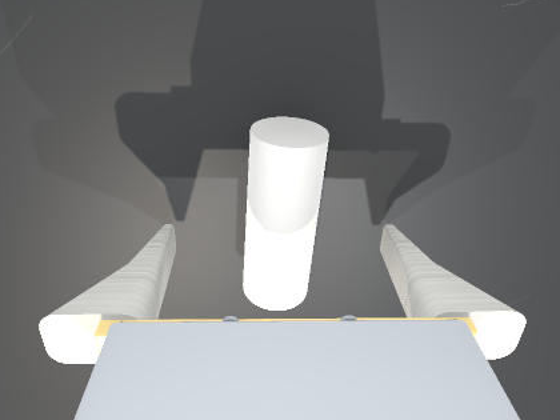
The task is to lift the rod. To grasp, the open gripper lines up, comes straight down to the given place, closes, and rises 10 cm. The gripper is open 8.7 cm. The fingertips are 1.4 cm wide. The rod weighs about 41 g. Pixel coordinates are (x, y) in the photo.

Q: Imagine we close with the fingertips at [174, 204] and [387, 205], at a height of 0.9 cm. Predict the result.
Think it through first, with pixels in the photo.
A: Way in: clear.
The fingers overlap it by 1.9 cm from their tips.
Width at the pads: 2.8 cm
Once gripped, the pads press on it head-on.
Weight: about 41 g
Center of mass: [281, 216], 0.2 cm horizontally from the middle of where it's gripped
The pads can hold that.
Answer: It's held firmly, and lifts cleanly.
